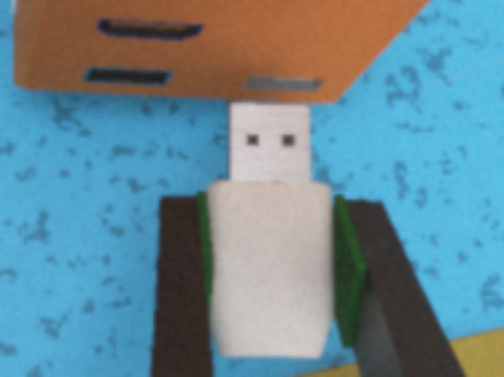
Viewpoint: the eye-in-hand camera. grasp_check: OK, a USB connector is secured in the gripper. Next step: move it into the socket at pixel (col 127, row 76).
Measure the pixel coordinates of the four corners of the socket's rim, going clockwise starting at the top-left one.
[91, 67], [169, 72], [162, 84], [86, 80]
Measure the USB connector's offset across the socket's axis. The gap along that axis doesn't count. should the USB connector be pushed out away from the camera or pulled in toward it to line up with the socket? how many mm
pushed out away from the camera, 3 mm
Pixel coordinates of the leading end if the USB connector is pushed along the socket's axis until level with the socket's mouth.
[264, 61]
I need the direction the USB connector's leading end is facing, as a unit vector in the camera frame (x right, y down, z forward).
[0.01, -0.98, 0.22]
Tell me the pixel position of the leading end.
[268, 107]
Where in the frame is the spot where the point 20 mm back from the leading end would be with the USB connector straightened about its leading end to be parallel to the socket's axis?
[278, 235]
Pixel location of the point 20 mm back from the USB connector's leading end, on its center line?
[268, 239]
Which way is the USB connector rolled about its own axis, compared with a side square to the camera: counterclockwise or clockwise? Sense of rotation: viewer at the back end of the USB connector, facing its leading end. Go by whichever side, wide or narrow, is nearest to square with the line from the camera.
clockwise
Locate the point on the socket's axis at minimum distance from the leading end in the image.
[129, 121]
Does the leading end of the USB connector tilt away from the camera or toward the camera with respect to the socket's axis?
toward
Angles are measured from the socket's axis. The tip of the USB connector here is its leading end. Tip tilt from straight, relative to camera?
7° toward the camera.
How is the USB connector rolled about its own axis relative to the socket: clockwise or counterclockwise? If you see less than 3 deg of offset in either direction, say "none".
counterclockwise
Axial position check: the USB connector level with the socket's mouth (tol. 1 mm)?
no
